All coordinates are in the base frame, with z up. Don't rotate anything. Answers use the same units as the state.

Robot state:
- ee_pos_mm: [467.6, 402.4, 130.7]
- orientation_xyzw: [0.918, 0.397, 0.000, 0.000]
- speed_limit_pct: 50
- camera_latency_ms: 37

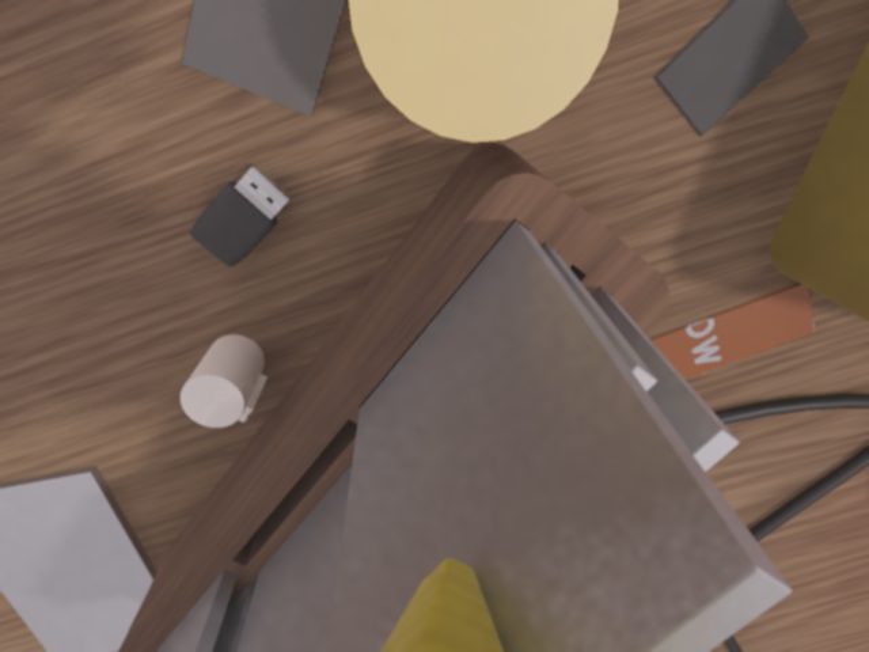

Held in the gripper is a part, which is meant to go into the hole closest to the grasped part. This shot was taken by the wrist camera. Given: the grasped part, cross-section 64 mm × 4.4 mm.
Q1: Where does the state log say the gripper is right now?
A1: [467.6, 402.4, 130.7]
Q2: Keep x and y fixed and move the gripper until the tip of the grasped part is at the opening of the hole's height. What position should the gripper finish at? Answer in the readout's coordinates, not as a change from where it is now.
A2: [467.6, 402.4, 130.5]
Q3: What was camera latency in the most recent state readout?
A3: 37 ms
